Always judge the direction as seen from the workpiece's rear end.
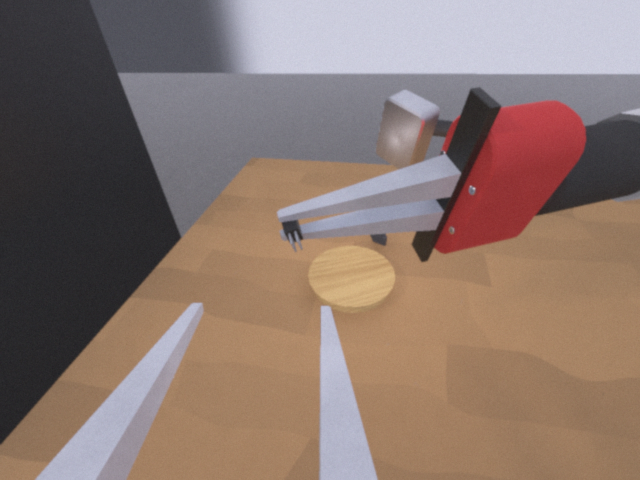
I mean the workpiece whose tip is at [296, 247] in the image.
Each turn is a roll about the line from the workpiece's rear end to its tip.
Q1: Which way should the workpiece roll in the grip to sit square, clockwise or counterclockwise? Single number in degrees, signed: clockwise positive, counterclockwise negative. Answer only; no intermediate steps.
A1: -14
